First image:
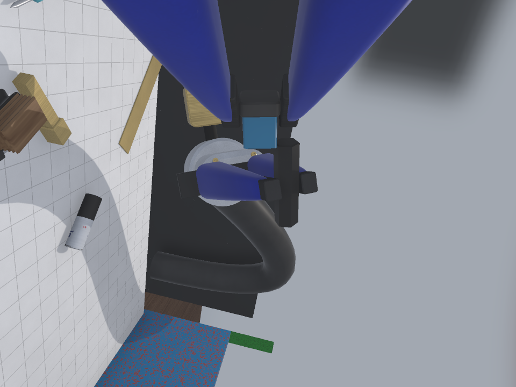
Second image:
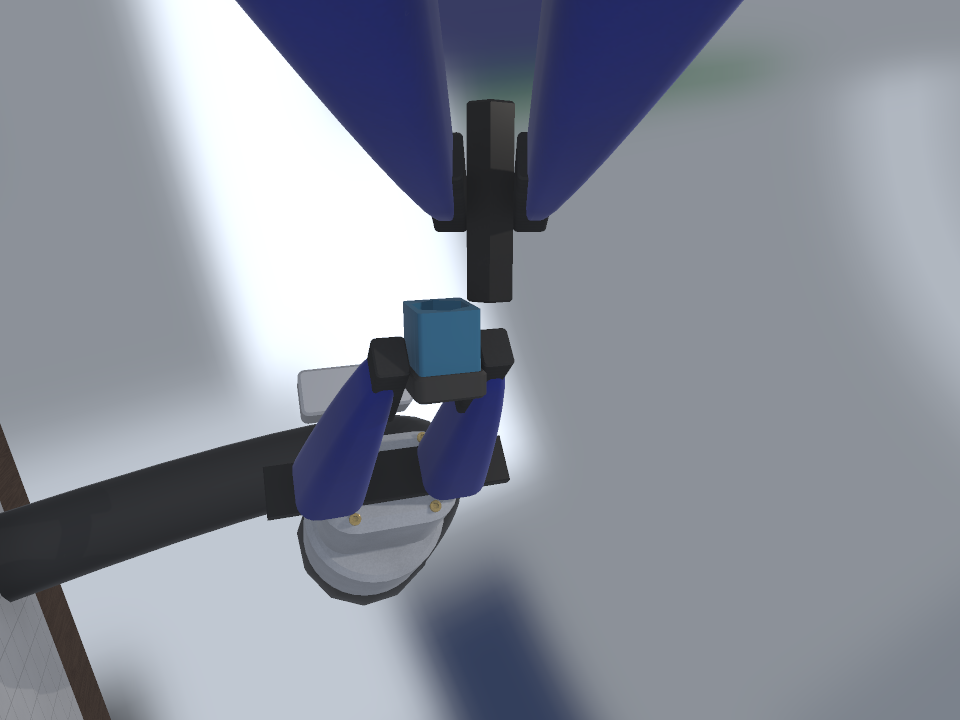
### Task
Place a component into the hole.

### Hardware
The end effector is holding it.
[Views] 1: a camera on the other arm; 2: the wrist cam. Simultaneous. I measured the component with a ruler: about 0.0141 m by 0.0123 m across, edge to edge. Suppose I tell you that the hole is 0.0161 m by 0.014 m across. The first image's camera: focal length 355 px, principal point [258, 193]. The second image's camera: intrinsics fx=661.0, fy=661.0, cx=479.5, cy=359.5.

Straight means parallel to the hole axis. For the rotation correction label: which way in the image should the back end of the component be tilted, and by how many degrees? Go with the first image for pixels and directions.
Left, 2°

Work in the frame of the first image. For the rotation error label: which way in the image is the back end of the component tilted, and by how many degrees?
Right, 2°

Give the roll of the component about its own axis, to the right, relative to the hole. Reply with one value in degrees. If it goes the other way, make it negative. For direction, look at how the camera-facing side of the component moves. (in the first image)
20
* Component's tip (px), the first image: [286, 141]
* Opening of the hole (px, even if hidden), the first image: [260, 141]
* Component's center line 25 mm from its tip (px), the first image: [286, 183]
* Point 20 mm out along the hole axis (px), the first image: [260, 174]
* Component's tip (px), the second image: [489, 300]
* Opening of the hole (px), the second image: [440, 305]
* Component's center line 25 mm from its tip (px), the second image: [490, 206]
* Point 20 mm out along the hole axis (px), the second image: [438, 229]
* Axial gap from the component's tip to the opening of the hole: 0.5 mm
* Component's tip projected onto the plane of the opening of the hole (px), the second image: [489, 301]
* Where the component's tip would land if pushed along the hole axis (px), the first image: [286, 140]

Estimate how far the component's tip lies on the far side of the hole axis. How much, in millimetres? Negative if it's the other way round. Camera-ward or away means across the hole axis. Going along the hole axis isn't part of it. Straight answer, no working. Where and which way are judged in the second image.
4.1

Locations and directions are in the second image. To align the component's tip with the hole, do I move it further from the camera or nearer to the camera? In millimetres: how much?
4.1 mm nearer
